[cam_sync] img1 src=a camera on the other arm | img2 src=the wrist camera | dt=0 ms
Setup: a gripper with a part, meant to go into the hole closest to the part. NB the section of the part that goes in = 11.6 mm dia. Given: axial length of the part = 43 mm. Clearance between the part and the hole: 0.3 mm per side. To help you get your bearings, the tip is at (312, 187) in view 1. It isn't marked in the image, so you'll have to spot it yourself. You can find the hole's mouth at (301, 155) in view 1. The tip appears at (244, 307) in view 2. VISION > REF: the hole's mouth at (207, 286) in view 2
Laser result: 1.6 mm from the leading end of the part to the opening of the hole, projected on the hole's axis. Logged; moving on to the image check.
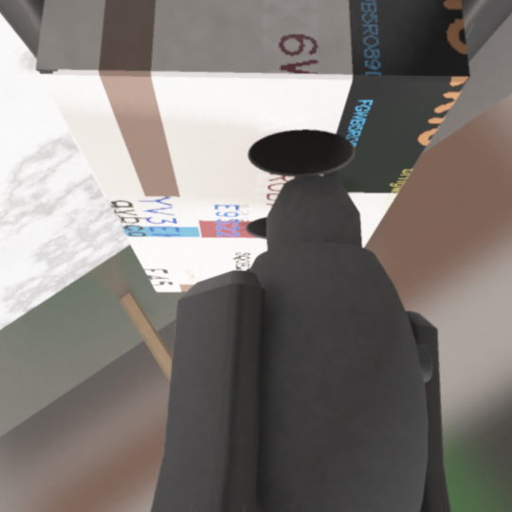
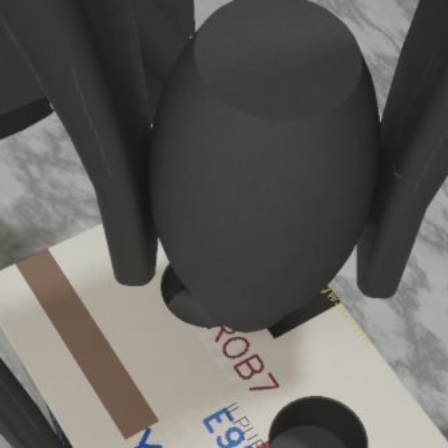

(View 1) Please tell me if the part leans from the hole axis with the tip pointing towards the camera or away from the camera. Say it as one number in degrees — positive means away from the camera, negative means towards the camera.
0
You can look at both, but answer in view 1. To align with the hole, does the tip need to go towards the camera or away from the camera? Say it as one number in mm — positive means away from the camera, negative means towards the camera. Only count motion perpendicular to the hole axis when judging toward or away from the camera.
-6
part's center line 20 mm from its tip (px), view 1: (317, 347)
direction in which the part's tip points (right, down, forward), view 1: [0.00, -0.95, 0.31]
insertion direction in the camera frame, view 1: [0.00, -0.95, 0.32]
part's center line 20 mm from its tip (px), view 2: (256, 216)
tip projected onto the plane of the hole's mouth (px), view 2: (243, 313)
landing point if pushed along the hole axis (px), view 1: (311, 176)
